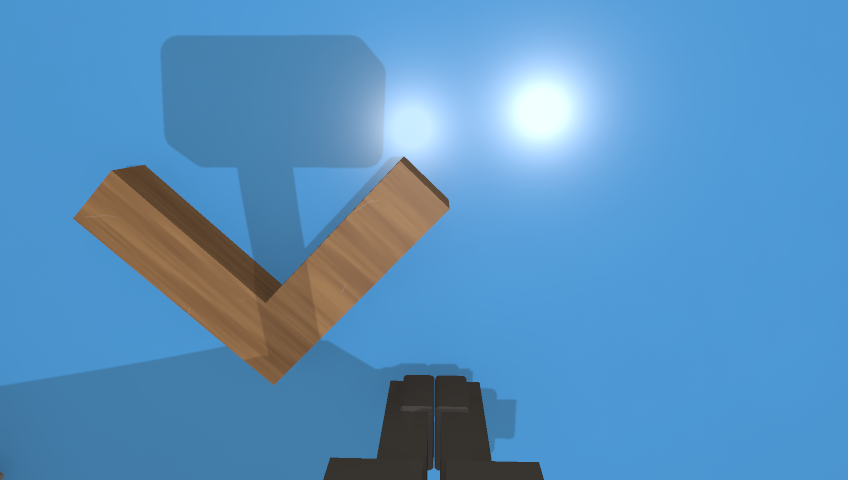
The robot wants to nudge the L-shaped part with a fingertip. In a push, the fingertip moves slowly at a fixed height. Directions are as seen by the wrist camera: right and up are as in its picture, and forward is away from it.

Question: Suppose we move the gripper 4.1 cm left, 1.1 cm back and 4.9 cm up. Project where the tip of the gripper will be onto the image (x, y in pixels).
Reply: (310, 265)

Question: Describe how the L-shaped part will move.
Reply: It slides, and turns counterclockwise by about 10° (seen from above).

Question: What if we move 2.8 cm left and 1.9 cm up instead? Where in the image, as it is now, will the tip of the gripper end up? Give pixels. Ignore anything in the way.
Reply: (355, 350)

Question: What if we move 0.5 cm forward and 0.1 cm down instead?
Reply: (434, 400)
